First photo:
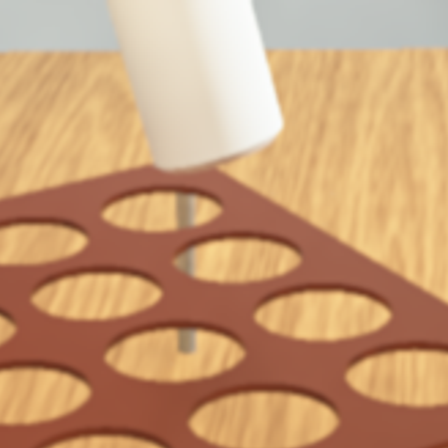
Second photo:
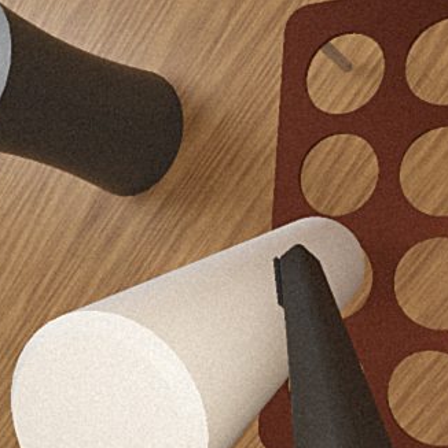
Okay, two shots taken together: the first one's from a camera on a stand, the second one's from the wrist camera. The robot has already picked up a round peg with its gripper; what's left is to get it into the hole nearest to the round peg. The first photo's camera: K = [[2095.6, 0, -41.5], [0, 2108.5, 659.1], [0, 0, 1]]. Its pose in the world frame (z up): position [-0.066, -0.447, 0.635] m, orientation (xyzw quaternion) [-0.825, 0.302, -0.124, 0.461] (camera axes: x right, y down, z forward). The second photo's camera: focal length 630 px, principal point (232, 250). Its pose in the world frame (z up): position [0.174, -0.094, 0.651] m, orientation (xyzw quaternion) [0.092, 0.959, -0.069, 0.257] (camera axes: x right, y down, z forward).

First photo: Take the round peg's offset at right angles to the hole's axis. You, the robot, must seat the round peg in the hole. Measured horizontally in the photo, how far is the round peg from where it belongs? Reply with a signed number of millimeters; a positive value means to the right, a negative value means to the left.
-3.8 mm

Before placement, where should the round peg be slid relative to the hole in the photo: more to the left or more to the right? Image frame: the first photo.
It should be slid more to the right.

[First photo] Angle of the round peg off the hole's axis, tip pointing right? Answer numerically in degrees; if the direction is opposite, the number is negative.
15

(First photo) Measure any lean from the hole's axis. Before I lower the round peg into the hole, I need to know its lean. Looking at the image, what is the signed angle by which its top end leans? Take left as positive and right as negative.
15°

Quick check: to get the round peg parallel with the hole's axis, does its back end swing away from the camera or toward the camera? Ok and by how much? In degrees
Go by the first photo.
toward, 6°

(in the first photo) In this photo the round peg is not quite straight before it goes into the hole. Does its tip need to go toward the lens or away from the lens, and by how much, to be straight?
Away from the lens, 6°

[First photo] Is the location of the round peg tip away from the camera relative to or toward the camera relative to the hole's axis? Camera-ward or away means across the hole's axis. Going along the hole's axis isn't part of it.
toward
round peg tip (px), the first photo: (219, 152)
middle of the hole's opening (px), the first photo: (237, 255)
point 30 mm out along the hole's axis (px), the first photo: (236, 127)
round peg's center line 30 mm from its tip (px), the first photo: (182, 17)
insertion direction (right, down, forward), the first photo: [0.07, 0.84, 0.54]
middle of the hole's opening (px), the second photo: (330, 277)
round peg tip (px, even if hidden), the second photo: (317, 263)
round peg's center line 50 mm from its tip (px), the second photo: (268, 299)
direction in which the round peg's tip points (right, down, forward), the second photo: [0.35, -0.15, 0.92]
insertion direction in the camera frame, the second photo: [0.51, 0.08, 0.86]
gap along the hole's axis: 26.8 mm
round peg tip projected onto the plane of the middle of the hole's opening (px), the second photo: (348, 268)
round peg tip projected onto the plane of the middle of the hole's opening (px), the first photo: (220, 266)

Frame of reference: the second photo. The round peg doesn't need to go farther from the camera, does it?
Yes, it does.
